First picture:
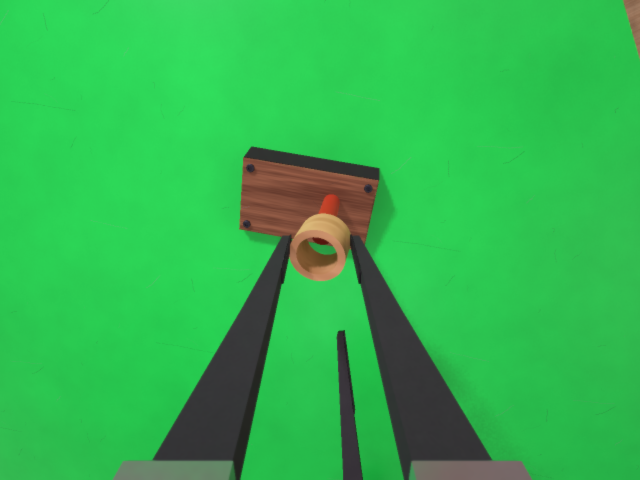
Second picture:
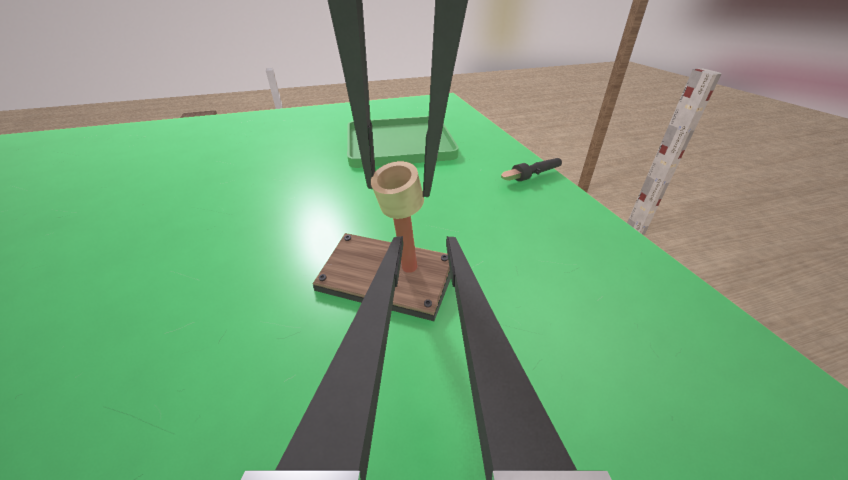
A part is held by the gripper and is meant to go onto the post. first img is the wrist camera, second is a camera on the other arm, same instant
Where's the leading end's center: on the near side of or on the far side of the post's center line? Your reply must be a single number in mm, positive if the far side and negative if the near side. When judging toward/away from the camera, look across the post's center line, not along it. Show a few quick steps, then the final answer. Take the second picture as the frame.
The second picture: leading end at (402, 202), post at (399, 203)
The first picture: leading end at (325, 237), post at (322, 234)
Let g be the gap along the axis, d the offset away from the second picture's camera, and s the offset to the right in the second picture
s ≈ 1.5 mm
In the second picture it looks 0.5 mm out along the axis: 0.76 g + 0.65 d = 0.5
In the first picture it looks 0.9 mm out along the axis: 0.38 g - 0.78 d - 0.5 s = 0.9
Solving: g = 1.7 mm, d = -1.3 mm
Final answer: -1.3
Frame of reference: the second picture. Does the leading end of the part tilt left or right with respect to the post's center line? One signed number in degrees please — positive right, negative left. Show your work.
Leading end at (402, 202)
10 mm back along its center line: (398, 189)
If it were straight, that would be at (400, 188)
The difference has a component of 2.3 px left
At about 1.88 px/mm, that's 2.3 / 1.88 = 1.2 mm
Its back end leans asin(1.2 / 10) = 7° that way, so its leading end points right
Final answer: 7
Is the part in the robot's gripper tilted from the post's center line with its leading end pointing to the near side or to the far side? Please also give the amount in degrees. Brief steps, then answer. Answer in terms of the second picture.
If it were straight, the part would be seen about 49° from end-on
It's seen about 48° from end-on
Its back end leans 49 - 48 = 1° to the near side, so its leading end points to the far side
Final answer: Far side, 1°
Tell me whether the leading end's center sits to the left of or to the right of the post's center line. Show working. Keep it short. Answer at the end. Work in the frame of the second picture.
Leading end at (402, 202), post at (399, 203)
Gap along the axis ≈ 1.7 mm
Pushed straight on, it lands at (402, 204)
Its miss has a component of 2.6 px right
Scale that way ≈ 1.79 px/mm
Offset = 2.6 / 1.79 = 1.5 mm
Final answer: Right
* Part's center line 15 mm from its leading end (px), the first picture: (318, 252)
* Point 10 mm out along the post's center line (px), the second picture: (397, 189)
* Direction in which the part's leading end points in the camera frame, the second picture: [0.18, 0.62, 0.76]
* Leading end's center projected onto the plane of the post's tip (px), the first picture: (325, 236)
